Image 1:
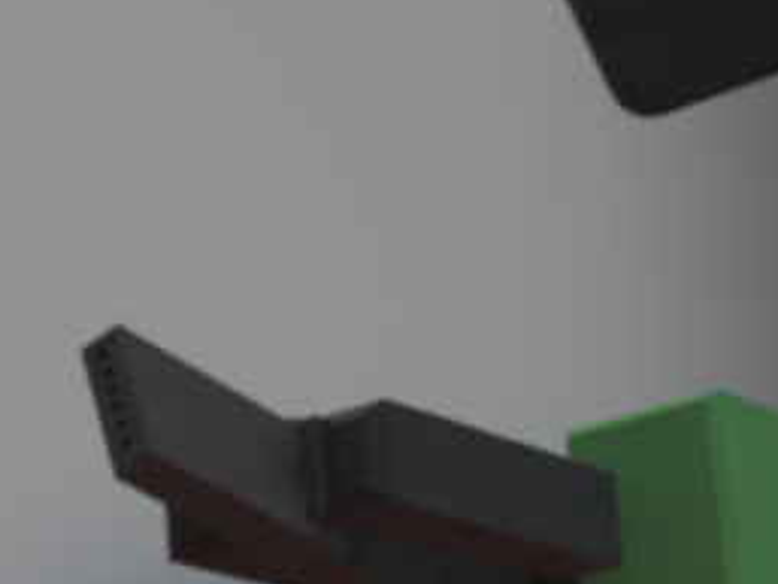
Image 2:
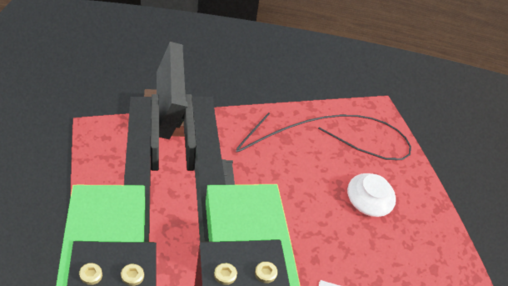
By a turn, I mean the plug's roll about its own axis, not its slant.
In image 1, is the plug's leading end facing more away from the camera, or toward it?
toward
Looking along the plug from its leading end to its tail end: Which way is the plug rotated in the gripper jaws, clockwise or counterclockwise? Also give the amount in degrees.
counterclockwise, 17.7°
